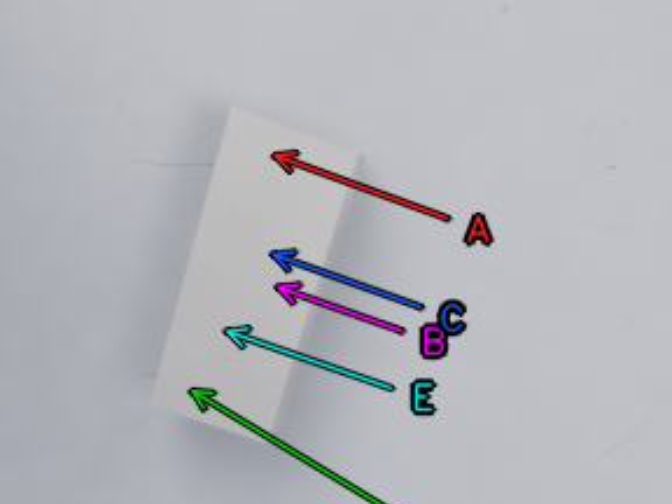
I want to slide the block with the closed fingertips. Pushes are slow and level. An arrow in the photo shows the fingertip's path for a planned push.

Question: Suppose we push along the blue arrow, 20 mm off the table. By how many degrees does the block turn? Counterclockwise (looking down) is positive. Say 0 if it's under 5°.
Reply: 20

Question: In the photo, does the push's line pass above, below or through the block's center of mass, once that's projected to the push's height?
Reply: Above it

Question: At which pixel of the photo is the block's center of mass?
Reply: (258, 279)
